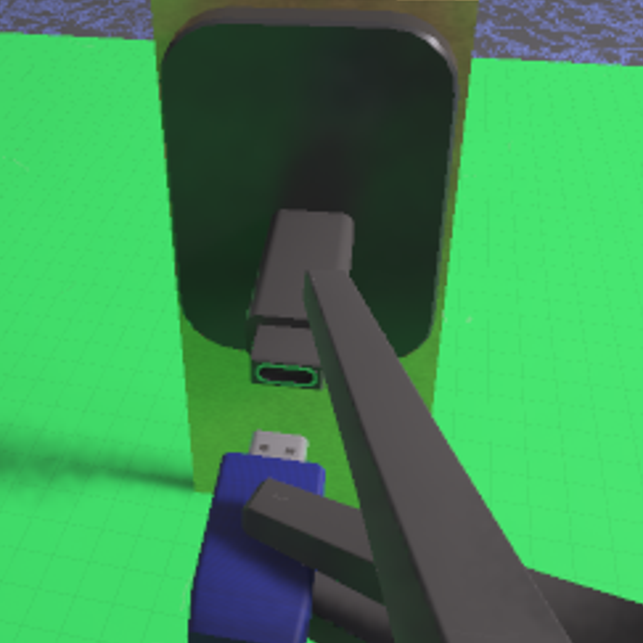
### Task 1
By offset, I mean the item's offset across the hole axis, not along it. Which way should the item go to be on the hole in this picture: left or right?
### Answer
left

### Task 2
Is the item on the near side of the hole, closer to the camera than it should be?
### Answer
No
